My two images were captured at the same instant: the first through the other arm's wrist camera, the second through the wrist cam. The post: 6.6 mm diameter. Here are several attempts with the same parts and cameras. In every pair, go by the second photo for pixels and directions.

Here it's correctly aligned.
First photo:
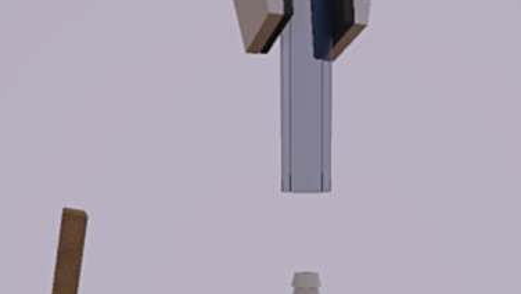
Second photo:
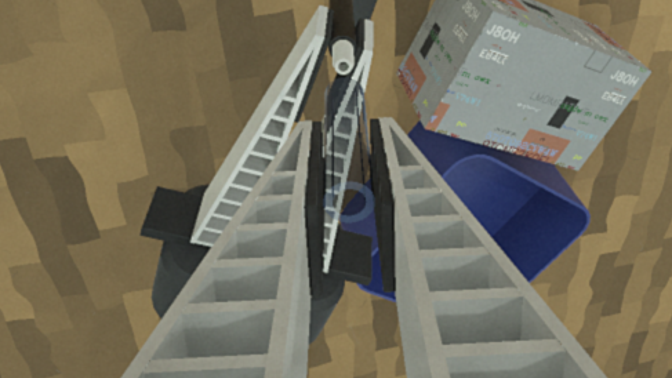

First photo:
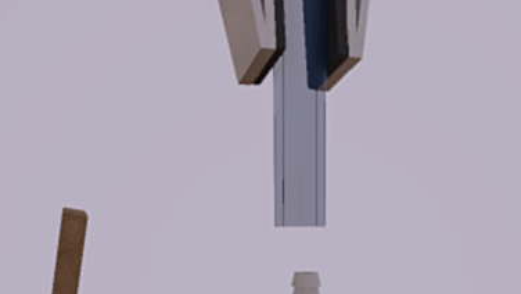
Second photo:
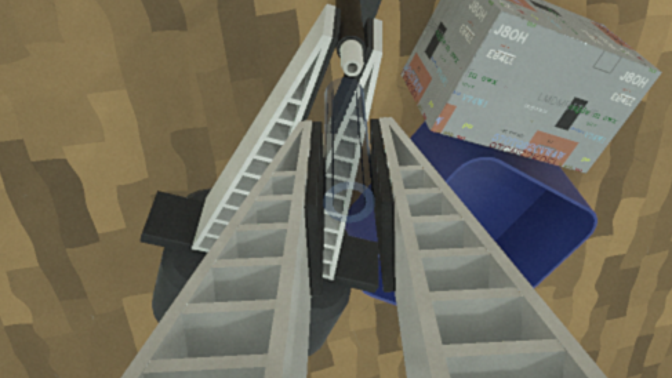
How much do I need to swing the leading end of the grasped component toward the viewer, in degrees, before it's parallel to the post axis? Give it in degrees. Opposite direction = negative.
0
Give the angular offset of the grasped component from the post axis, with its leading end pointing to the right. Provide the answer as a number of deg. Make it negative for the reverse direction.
0
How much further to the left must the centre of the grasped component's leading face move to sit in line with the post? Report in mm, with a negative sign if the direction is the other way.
-2.6
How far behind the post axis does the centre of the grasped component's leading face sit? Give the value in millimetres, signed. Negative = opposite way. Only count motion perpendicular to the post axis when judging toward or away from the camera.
3.0
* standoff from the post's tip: 9.8 mm

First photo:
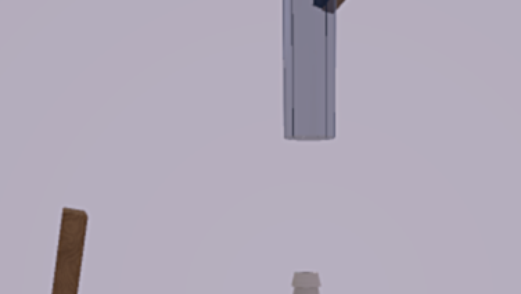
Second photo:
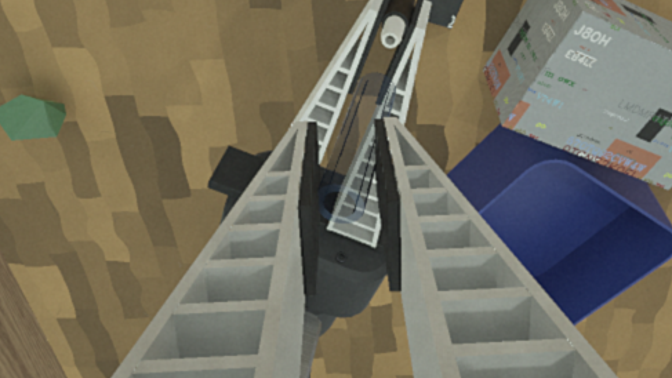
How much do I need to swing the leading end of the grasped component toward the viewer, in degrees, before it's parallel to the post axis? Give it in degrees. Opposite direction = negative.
-3
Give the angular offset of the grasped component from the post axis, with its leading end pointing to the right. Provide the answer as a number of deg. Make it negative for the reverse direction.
0
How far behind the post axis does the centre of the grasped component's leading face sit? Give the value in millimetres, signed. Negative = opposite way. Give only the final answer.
2.4
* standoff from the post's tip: 27.8 mm

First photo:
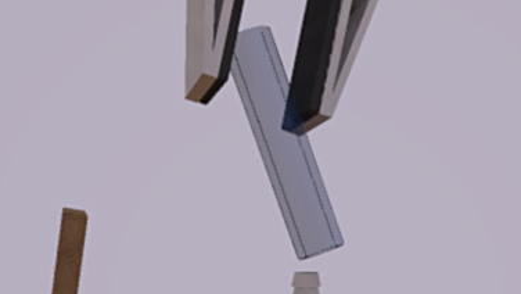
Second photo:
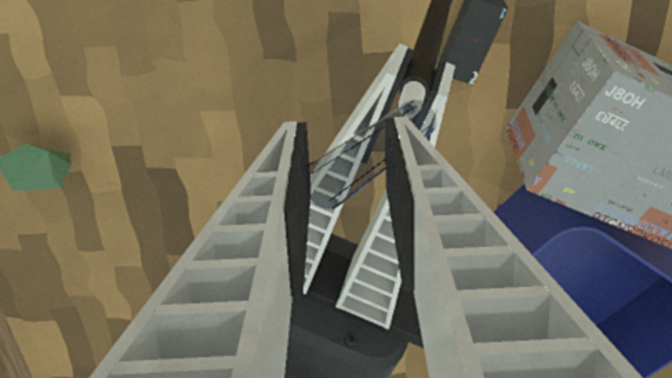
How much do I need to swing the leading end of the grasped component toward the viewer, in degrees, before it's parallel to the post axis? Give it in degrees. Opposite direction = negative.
2
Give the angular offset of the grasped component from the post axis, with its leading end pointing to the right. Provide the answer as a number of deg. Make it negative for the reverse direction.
20
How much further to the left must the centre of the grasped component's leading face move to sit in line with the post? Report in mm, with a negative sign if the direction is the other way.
3.4
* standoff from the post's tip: 4.3 mm
